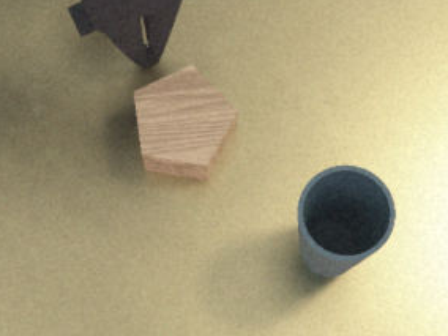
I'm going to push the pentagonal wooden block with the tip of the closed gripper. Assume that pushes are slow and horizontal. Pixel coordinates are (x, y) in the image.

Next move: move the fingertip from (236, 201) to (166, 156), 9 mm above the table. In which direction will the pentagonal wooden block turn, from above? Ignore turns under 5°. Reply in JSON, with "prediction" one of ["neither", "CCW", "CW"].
{"prediction": "CW"}

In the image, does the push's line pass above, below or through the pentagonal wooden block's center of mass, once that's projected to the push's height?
Below it

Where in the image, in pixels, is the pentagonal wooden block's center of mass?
(183, 125)

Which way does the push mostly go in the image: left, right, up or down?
left
